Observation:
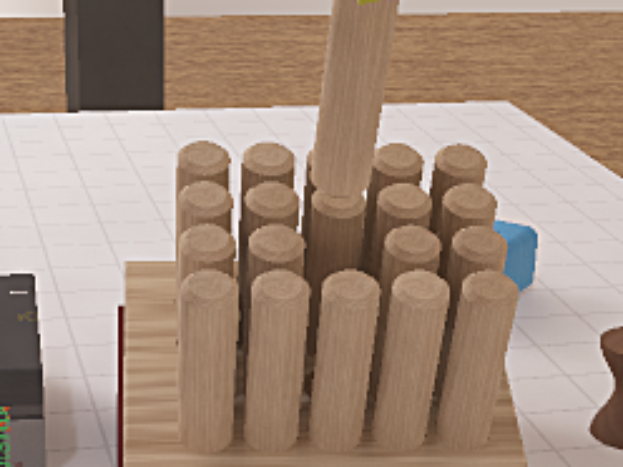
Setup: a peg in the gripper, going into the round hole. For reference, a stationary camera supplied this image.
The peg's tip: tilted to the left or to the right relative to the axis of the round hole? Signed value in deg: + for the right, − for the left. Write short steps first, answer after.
Tip at (339, 184)
50 mm back along its center line: (363, 16)
If it were straight, that would be at (356, 17)
The difference has a component of 7.5 px to the right
At about 4.2 px/mm, that's 7.5 / 4.2 = 1.8 mm
Its tail end leans asin(1.8 / 50) = 2° that way, so its tip points to the left
Final answer: -2
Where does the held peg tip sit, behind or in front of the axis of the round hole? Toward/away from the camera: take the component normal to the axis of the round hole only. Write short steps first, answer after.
Tip at (339, 184), round hole at (329, 386)
Gap along the axis ≈ 80.4 mm
Pushed straight in, it lands at (317, 399)
Its miss has a component of 14.4 px toward the viewer
Scale that way ≈ 2.37 px/mm
Offset = 14.4 / 2.37 = 6.1 mm
Final answer: In front
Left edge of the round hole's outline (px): (303, 383)
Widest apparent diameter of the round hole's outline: 53 px
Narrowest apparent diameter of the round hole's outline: 37 px
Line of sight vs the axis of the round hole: 45 degrees
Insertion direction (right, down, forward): [-0.07, 0.68, 0.73]
